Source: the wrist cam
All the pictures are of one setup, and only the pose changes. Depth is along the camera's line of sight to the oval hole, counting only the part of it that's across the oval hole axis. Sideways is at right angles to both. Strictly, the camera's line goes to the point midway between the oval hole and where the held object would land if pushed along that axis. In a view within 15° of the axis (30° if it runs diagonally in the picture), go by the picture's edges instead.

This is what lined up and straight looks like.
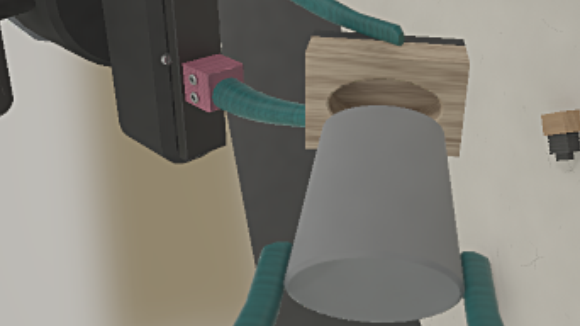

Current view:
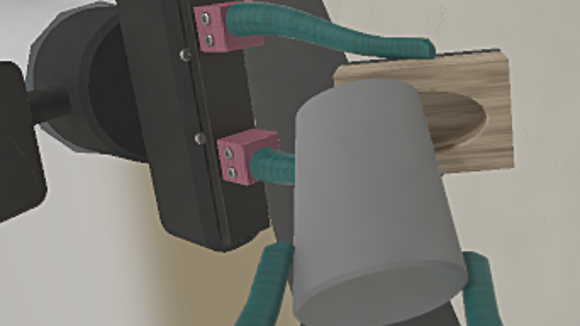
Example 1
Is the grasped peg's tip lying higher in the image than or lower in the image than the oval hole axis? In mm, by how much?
6 mm higher
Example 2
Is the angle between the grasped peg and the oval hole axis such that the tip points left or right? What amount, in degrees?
8° left
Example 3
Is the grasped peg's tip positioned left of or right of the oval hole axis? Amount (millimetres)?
19 mm left
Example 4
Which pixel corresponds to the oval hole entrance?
[425, 122]
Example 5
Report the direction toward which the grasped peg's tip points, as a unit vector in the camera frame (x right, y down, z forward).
[-0.13, -0.57, 0.81]

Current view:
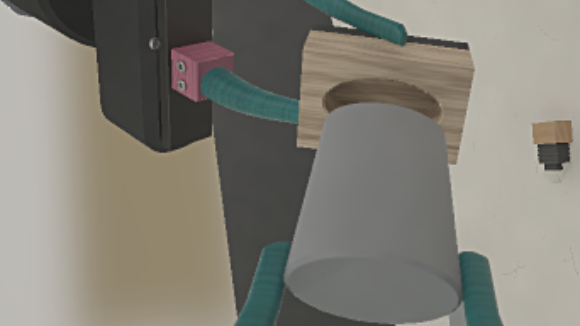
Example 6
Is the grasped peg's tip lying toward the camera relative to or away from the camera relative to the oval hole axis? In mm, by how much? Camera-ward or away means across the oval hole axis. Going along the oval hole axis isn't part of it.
2 mm away
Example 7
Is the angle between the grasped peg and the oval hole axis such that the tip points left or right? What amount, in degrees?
0°
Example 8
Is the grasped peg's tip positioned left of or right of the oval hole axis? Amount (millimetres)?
1 mm right
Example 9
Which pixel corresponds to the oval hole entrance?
[383, 108]
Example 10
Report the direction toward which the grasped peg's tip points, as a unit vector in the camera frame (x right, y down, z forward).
[0.00, -0.45, 0.89]

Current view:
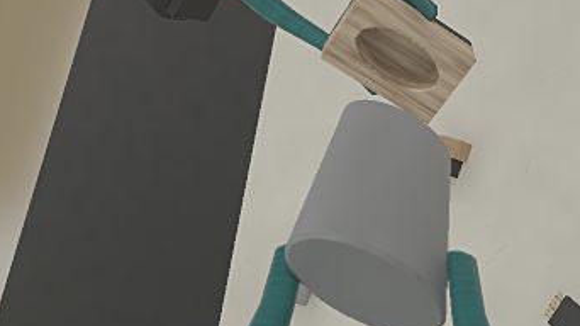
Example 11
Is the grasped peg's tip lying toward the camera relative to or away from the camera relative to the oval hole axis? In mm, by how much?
0 mm
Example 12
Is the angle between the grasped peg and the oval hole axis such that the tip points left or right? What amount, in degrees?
5° right
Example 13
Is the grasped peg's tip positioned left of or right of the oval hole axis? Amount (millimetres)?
0 mm
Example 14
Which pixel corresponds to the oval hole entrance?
[398, 59]
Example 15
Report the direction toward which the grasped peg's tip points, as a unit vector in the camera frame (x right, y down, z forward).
[0.07, -0.41, 0.91]

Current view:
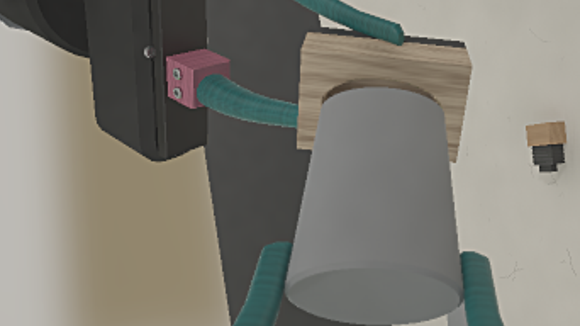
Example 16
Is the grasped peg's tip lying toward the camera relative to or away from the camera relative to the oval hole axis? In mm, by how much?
3 mm toward
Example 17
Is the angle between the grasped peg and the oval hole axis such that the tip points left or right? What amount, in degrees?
1° right
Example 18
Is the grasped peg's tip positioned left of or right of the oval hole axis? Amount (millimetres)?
0 mm
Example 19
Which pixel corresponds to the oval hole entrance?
[382, 108]
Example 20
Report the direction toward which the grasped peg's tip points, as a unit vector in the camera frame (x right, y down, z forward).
[-0.01, -0.54, 0.84]

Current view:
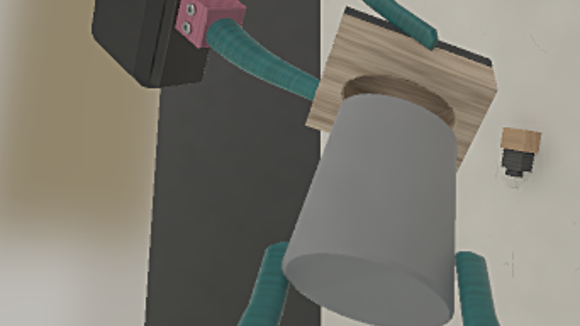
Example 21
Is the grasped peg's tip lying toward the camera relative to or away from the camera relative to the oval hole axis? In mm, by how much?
0 mm
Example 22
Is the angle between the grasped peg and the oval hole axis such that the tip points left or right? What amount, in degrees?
3° right
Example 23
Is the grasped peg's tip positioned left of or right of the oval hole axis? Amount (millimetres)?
0 mm
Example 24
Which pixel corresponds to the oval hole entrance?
[399, 108]
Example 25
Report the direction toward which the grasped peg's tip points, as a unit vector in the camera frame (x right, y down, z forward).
[0.07, -0.47, 0.88]

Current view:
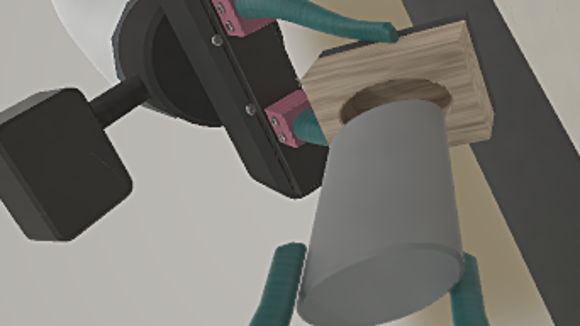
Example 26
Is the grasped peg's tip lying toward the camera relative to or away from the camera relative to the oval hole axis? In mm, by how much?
3 mm away
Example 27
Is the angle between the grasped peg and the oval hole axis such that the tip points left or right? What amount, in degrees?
9° left
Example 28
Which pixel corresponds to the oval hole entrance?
[394, 109]
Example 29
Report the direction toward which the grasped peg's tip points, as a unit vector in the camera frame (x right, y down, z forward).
[-0.01, -0.44, 0.90]

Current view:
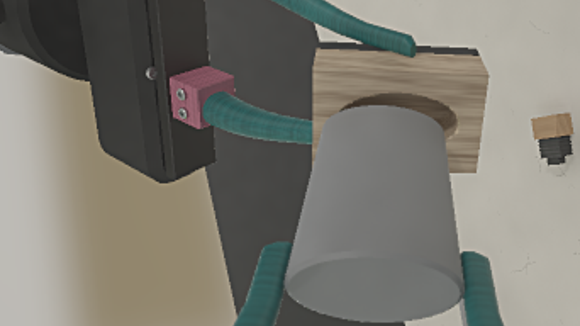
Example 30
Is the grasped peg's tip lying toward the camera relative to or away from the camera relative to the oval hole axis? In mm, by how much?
1 mm away
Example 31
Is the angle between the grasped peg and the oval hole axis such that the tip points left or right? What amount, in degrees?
3° right
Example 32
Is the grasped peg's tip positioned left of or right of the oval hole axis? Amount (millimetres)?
4 mm left
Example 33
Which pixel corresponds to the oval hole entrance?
[398, 123]
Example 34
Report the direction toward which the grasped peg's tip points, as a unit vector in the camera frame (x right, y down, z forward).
[-0.01, -0.44, 0.90]
